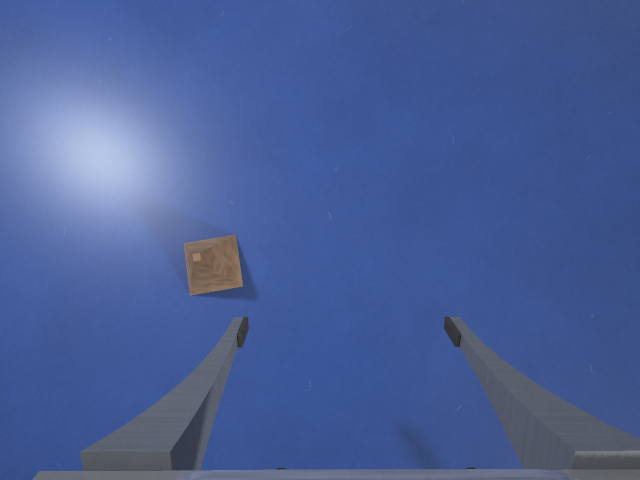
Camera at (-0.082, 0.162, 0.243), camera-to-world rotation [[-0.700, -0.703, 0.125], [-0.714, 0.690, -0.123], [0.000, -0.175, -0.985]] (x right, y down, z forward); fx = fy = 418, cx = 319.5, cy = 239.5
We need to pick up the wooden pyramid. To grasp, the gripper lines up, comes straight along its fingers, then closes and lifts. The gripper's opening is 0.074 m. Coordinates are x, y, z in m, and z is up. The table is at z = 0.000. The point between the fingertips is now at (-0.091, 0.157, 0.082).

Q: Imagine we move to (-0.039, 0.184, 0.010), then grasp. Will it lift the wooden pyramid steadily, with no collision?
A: No

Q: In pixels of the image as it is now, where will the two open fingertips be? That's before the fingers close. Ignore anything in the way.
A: (170, 286) and (303, 285)
